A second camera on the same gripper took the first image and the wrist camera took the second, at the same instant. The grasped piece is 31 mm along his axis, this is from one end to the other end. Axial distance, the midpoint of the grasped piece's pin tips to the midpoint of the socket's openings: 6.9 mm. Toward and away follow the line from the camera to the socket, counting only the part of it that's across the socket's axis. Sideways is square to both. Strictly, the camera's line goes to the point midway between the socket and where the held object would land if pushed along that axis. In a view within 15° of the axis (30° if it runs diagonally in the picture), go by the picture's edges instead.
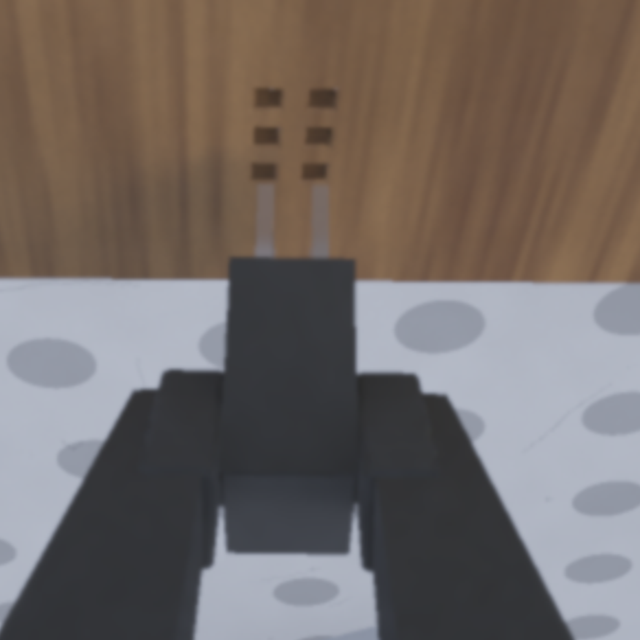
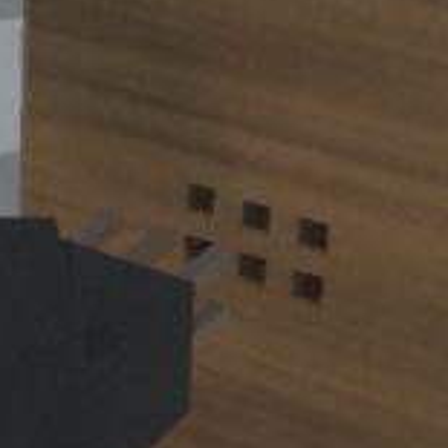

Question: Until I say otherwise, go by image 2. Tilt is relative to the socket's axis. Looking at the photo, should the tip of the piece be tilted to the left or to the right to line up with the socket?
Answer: To the left.
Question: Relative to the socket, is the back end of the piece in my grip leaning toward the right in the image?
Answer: No
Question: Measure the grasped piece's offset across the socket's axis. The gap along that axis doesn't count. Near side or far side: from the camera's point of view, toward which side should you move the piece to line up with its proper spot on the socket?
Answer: Near side
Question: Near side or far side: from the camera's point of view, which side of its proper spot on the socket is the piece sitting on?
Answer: Far side
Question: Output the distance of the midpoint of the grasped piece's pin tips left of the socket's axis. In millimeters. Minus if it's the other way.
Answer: 3.7
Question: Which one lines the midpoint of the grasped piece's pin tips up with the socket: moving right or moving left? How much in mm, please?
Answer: Right, 3.7 mm
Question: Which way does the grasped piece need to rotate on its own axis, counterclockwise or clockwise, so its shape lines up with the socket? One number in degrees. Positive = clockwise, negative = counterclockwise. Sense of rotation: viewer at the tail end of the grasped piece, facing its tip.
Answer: 3
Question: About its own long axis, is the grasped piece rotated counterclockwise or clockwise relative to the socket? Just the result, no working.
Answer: Counterclockwise
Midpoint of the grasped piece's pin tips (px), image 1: [292, 222]
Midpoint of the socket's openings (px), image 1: [292, 138]
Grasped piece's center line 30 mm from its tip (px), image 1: [288, 504]
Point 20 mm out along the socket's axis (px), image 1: [299, 302]
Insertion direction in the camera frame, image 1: [-0.03, -0.81, 0.58]
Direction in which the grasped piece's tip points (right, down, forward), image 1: [0.01, -0.84, 0.54]
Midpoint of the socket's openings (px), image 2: [252, 243]
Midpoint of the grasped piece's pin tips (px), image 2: [166, 264]
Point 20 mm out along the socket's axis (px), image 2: [139, 360]
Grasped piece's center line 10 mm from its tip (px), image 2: [100, 315]
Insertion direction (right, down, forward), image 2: [0.54, -0.32, 0.78]
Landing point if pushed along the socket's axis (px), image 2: [203, 228]
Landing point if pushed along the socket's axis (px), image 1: [290, 169]
